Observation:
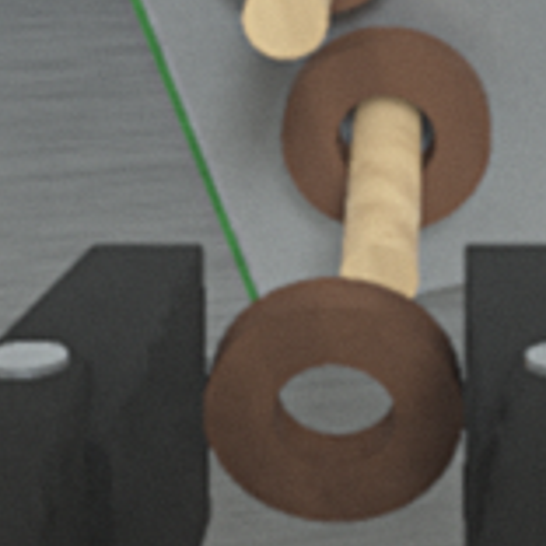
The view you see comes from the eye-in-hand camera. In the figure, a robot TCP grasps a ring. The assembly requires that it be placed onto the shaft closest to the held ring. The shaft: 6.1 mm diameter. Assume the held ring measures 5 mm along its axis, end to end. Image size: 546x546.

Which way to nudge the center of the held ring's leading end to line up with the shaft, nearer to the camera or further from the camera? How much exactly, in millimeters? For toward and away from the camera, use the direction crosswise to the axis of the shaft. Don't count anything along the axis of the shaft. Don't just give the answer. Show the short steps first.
Leading end at (336, 384), shaft at (379, 279)
Gap along the axis ≈ 7.1 mm
Pushed straight on, it lands at (341, 334)
Its miss has a component of 57.4 px further from the camera
Scale that way ≈ 10.86 px/mm
Offset = 57.4 / 10.86 = 5.3 mm
Final answer: Nearer, 5.3 mm

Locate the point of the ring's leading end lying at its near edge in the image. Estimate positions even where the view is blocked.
(343, 274)

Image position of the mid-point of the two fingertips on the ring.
(335, 385)

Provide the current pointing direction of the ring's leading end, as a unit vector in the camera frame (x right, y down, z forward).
[0.00, -0.43, 0.90]

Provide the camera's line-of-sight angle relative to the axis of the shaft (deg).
30°

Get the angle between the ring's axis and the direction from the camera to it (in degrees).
34°

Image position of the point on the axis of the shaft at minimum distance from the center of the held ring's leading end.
(376, 327)
